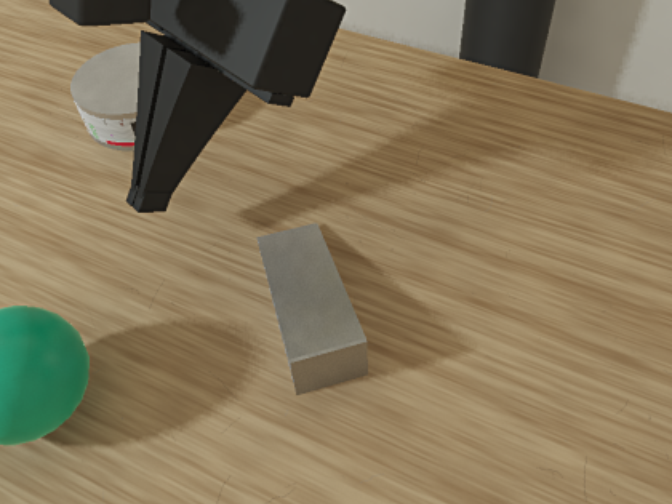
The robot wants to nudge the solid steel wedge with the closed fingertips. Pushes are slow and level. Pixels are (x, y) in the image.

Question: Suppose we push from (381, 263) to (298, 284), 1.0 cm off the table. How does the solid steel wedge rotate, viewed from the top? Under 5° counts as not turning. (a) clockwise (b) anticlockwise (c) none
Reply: b
